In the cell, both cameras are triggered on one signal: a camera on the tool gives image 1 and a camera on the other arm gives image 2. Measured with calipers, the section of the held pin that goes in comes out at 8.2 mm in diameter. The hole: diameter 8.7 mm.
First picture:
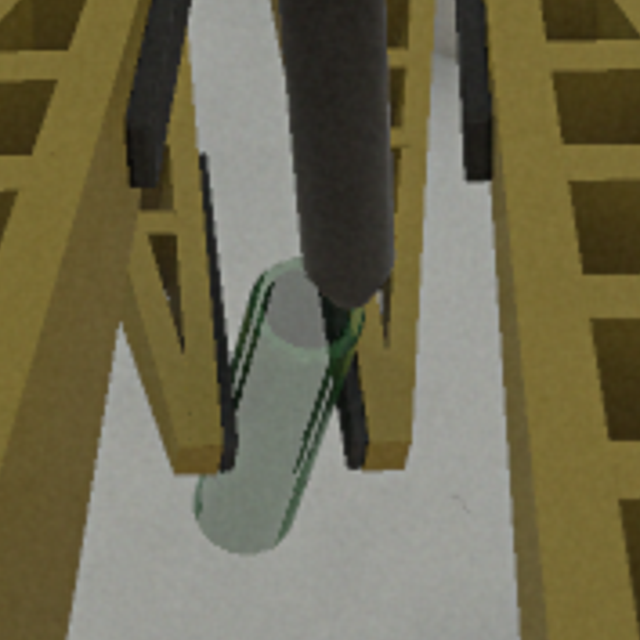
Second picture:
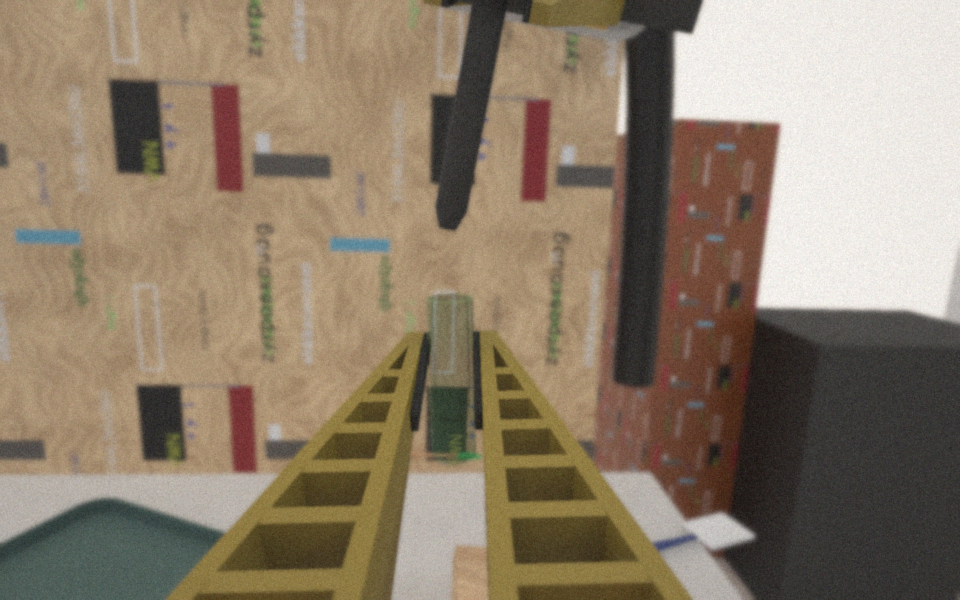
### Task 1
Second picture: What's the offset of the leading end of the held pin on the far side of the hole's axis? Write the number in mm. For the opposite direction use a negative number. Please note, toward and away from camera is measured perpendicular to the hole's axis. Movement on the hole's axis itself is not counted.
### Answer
+8
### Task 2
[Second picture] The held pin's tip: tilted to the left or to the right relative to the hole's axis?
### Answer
Left
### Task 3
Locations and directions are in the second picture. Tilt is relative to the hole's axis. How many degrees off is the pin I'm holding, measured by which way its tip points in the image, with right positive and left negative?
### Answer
-12°
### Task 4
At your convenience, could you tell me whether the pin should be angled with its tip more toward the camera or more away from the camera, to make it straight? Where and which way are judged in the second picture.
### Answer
Toward
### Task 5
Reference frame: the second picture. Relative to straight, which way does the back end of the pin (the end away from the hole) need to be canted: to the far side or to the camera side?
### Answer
Far side
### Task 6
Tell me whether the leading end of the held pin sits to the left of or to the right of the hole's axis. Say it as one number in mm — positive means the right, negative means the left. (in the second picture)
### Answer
0
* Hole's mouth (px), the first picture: (307, 308)
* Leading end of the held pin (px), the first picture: (350, 287)
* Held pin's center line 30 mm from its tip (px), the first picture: (336, 76)
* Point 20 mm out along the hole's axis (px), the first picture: (345, 191)
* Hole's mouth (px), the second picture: (449, 297)
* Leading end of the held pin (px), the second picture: (447, 228)
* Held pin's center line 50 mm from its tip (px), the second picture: (487, 16)
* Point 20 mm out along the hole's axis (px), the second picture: (447, 214)
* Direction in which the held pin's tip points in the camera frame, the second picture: [-0.20, 0.95, 0.23]
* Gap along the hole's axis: 16 mm
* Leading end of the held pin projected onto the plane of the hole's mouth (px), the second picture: (449, 291)
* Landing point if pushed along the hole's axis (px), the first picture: (319, 379)
